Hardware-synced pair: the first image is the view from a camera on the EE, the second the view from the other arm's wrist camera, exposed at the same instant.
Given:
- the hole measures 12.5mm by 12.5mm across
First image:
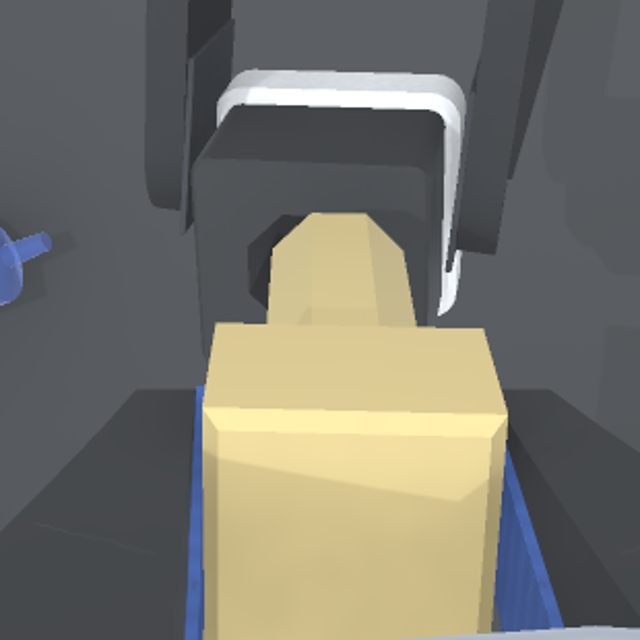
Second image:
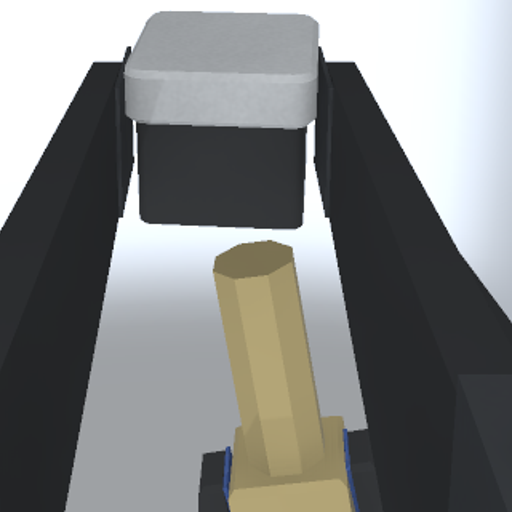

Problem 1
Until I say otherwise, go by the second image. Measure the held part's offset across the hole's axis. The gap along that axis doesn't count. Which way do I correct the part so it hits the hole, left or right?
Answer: left
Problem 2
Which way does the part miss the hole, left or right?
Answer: right
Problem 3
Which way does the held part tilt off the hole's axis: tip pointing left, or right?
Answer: Left
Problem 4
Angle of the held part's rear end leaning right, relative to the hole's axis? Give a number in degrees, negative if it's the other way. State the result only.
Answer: 9
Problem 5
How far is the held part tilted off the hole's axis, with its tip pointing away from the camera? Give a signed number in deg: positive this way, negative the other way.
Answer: 7
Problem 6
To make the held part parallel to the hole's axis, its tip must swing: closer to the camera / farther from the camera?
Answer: Closer
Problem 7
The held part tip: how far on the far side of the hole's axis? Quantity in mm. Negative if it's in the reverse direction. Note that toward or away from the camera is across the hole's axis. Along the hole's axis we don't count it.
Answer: -5.0
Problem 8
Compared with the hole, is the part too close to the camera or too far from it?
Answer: Too close
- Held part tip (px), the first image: [336, 275]
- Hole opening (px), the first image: [309, 273]
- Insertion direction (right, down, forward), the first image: [0.22, -0.45, 0.86]
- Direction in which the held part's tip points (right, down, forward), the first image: [0.05, -0.36, 0.93]
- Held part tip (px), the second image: [252, 258]
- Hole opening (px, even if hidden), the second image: [227, 188]
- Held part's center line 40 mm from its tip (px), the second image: [294, 489]
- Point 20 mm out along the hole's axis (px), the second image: [227, 301]
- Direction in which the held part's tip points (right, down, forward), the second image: [-0.17, -0.96, -0.22]
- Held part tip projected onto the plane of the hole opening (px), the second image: [253, 204]
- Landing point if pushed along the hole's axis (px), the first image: [351, 233]
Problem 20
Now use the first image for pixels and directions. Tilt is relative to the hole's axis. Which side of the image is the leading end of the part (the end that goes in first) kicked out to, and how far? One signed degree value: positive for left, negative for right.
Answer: 7°
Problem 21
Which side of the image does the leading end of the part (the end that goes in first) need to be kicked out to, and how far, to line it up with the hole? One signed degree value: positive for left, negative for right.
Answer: -7°
